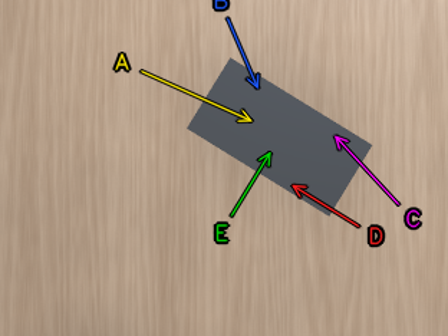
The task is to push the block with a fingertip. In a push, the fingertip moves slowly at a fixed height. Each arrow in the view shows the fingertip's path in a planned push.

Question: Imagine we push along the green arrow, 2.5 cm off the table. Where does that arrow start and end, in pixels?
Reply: From [231, 215] to [269, 153]

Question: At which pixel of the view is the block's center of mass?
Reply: [276, 134]

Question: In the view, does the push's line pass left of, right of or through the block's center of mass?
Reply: Through it

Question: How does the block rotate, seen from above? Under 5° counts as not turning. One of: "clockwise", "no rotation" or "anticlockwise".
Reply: no rotation
